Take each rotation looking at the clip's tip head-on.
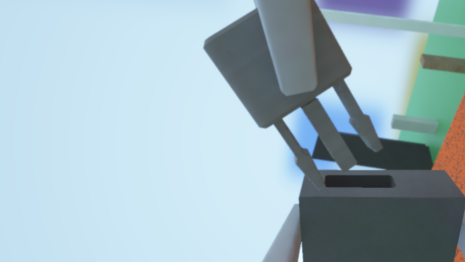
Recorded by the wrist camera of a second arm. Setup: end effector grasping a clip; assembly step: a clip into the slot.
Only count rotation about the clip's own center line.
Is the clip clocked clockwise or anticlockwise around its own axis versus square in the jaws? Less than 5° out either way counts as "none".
none
